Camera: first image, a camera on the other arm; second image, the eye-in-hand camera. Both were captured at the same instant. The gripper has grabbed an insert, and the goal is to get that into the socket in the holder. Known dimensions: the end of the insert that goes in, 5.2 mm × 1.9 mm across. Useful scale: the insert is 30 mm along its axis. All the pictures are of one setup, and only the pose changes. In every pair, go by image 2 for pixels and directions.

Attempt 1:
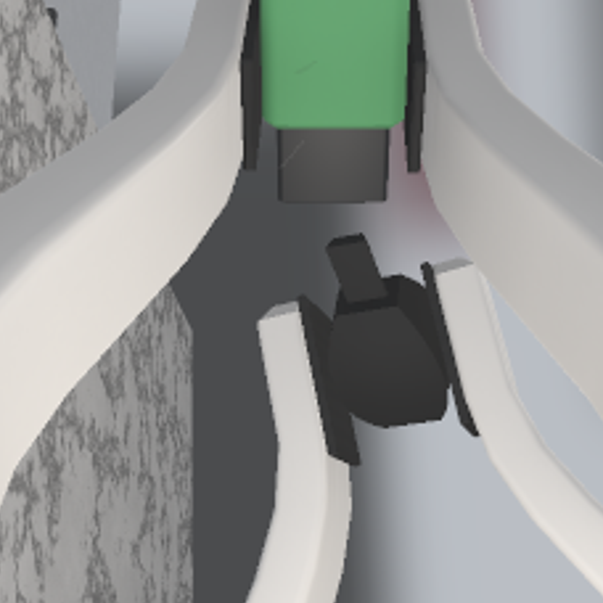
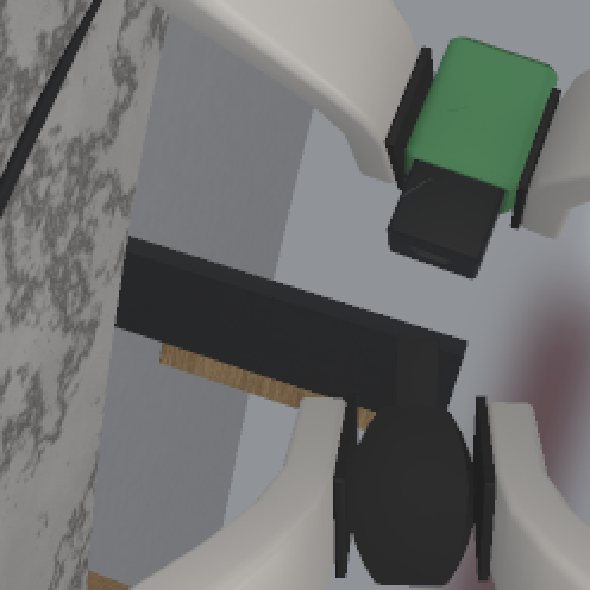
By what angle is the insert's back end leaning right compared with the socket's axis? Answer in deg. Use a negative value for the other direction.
18

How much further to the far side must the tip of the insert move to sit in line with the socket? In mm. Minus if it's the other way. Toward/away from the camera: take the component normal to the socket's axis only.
-2.8
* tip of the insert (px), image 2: (419,339)

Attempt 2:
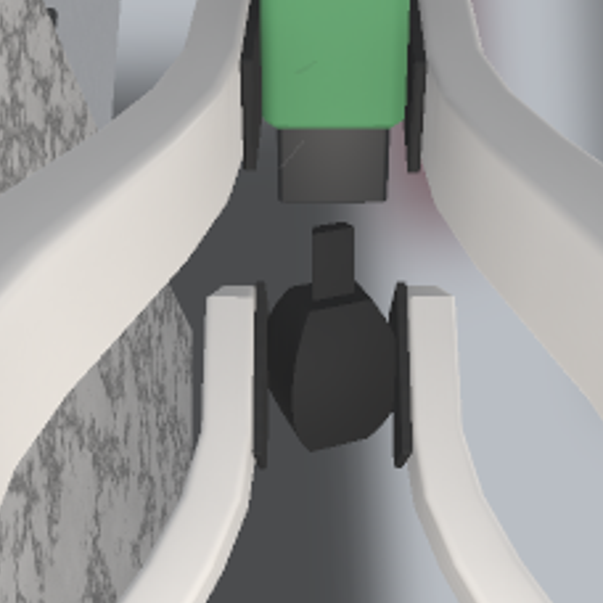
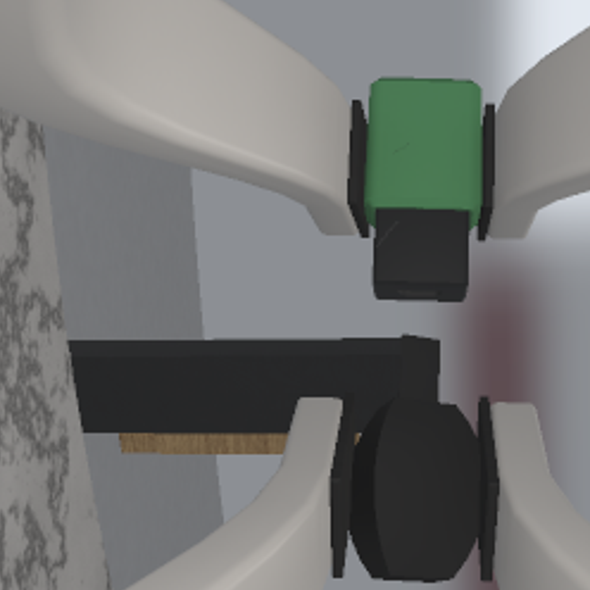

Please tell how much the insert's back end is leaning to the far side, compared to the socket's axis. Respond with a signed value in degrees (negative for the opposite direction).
-8

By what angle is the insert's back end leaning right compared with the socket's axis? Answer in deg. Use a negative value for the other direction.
0

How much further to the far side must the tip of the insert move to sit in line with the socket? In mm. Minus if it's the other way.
0.0
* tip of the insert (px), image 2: (418,338)

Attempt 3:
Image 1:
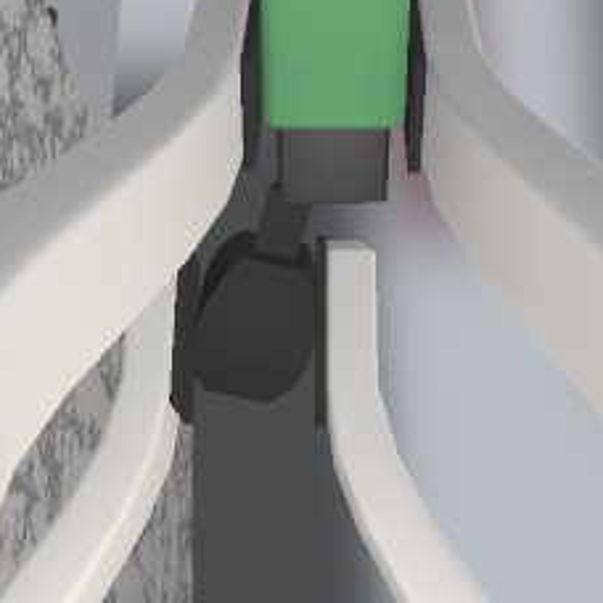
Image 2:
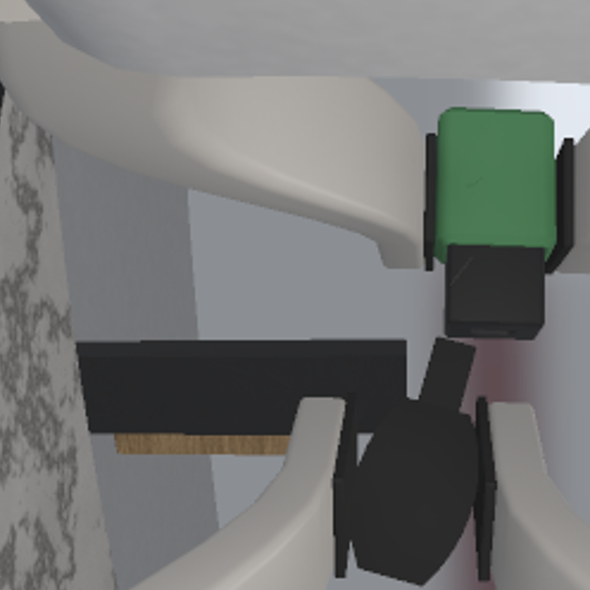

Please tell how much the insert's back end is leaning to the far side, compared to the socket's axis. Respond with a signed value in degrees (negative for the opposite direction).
-4

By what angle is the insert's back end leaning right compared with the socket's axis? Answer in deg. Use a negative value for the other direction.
-14

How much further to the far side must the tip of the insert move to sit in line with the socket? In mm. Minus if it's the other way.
-0.9
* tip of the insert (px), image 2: (456,343)

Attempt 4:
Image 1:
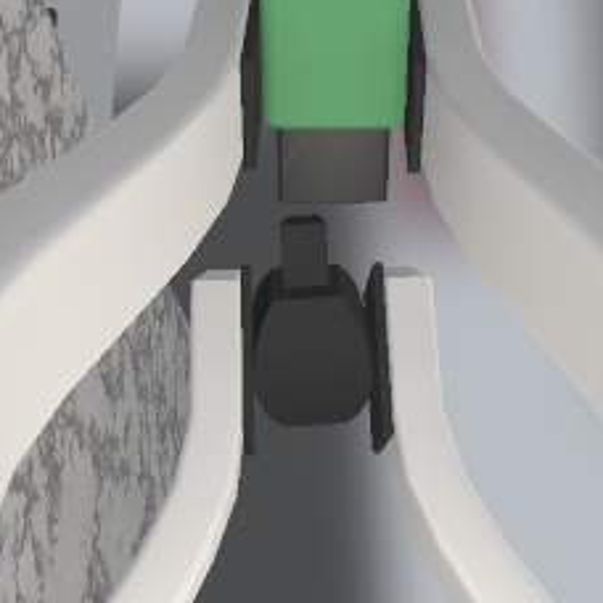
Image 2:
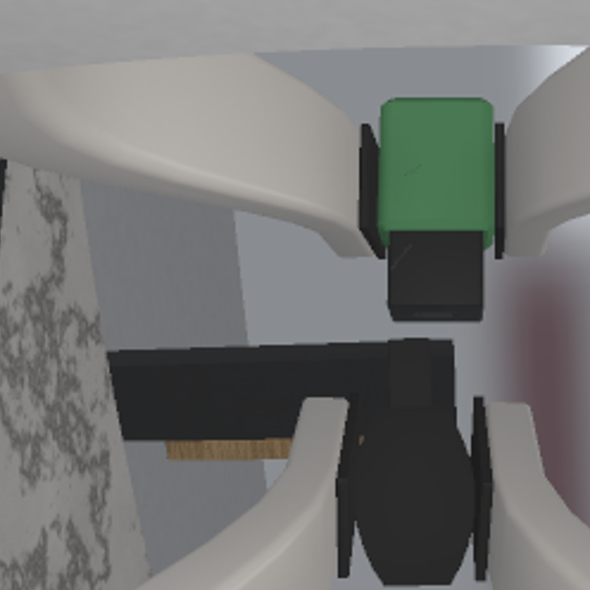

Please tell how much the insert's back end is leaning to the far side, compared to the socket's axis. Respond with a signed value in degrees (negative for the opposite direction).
0

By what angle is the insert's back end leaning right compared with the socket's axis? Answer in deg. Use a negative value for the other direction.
3

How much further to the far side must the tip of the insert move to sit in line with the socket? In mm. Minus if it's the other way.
1.8
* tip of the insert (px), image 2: (408,339)
